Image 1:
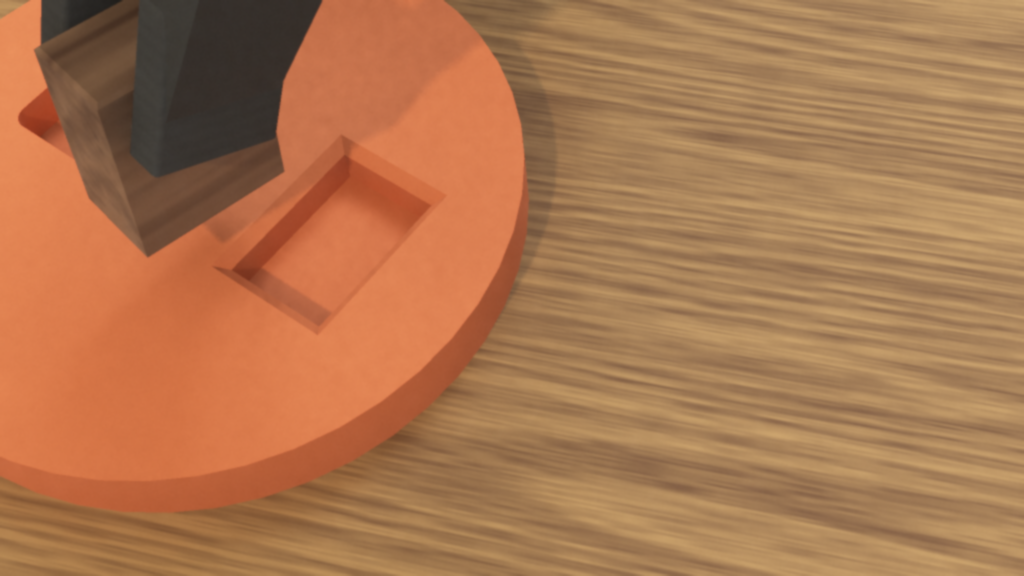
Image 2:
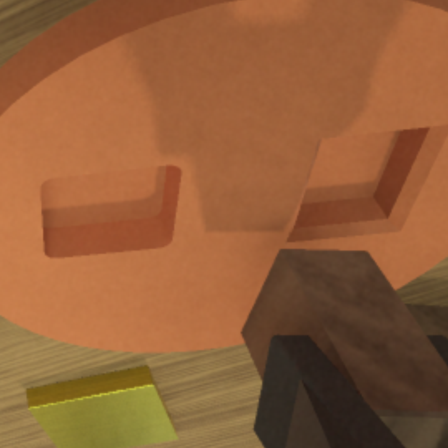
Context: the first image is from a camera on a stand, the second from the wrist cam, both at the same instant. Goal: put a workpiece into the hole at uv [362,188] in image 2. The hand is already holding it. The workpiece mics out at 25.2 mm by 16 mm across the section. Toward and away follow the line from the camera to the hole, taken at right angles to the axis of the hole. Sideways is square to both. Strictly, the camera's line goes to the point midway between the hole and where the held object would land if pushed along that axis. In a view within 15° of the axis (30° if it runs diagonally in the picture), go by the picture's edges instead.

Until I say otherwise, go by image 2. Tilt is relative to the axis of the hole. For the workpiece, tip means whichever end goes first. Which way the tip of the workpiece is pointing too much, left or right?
It points too much to the left.
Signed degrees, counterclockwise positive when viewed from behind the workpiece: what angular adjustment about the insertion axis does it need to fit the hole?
+10
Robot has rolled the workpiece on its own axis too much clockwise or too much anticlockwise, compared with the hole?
clockwise
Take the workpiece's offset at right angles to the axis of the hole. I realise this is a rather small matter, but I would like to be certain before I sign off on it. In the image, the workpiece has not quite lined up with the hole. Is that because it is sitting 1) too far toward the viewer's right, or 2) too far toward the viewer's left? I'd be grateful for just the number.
2
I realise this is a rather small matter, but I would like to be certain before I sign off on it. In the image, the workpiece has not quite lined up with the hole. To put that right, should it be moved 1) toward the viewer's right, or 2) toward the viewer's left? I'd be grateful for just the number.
1
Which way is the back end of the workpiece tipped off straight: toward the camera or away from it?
The back end is tipped toward the camera.
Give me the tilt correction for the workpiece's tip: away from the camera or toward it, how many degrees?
Toward the camera, 6°
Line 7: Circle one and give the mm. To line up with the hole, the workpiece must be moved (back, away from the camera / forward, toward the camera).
Forward, toward the camera, 3.9 mm
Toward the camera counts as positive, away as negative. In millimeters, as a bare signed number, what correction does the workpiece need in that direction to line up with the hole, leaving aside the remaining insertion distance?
3.9
